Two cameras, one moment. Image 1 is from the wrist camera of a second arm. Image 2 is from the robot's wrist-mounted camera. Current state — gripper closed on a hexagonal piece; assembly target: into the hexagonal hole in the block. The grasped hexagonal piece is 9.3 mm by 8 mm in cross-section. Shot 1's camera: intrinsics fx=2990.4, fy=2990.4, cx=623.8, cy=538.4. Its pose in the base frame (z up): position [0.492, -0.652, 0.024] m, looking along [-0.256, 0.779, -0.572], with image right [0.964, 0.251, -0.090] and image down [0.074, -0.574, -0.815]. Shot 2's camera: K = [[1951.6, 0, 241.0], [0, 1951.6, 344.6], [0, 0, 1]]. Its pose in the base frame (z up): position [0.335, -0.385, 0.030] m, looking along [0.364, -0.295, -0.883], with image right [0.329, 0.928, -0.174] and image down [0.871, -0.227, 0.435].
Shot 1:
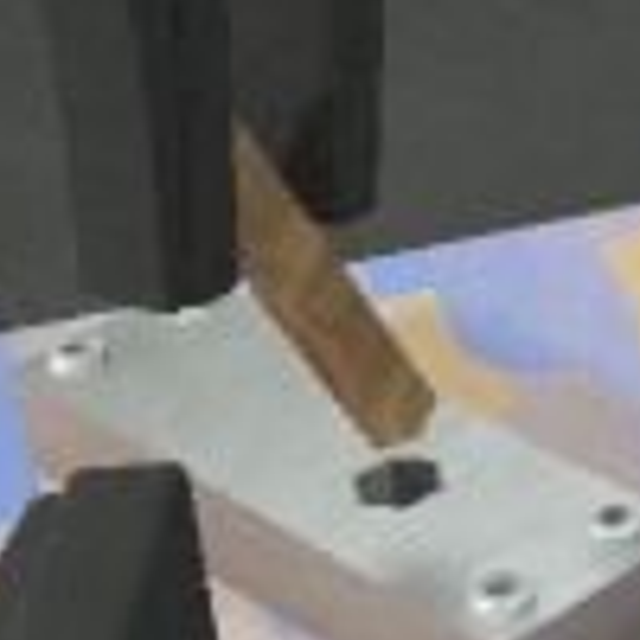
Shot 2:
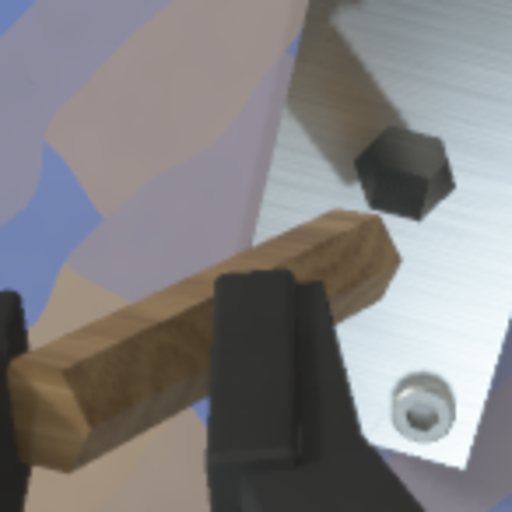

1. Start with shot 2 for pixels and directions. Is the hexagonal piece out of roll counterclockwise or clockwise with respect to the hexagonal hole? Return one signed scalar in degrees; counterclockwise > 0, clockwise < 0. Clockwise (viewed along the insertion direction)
17
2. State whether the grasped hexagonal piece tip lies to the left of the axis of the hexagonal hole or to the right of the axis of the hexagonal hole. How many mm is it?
Left, 2.0 mm
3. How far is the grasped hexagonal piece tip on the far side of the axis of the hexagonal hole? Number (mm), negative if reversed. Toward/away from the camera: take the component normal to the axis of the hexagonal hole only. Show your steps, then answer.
Shot 2: tip at (358, 254), hexagonal hole at (404, 174)
Shot 1: tip at (395, 413), hexagonal hole at (398, 482)
Let g be the gap along the axis, d the offset away from shot 2's camera, and s the offset to the right in shot 2
s ≈ -2.0 mm
In shot 2 it looks 8.0 mm out along the axis: 0.37 g + 0.93 d + 0.01 s = 8.0
In shot 1 it looks 6.6 mm out along the axis: 0.84 g - 0.45 d + 0.31 s = 6.6
Solving: g = 10.9 mm, d = 4.3 mm
Answer: 4.3
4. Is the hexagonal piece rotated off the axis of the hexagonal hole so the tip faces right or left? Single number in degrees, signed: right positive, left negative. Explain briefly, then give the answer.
Tip at (358, 254)
30 mm back along its center line: (158, 356)
If it were straight, that would be at (310, 409)
The difference has a component of 162.6 px left
At about 12.94 px/mm, that's 162.6 / 12.94 = 12.6 mm
Its tail end leans asin(12.6 / 30) = 25° that way, so its tip points right
Answer: 25
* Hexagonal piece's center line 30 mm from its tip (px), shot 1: (252, 220)
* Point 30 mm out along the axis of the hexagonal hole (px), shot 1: (356, 220)
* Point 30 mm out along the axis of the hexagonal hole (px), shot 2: (367, 308)
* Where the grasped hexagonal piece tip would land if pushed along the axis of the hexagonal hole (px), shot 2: (372, 208)
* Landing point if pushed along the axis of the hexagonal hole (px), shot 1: (410, 506)
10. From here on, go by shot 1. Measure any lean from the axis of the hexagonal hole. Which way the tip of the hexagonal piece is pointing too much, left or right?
It points too much to the right.
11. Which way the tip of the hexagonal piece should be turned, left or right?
It should be turned to the left.
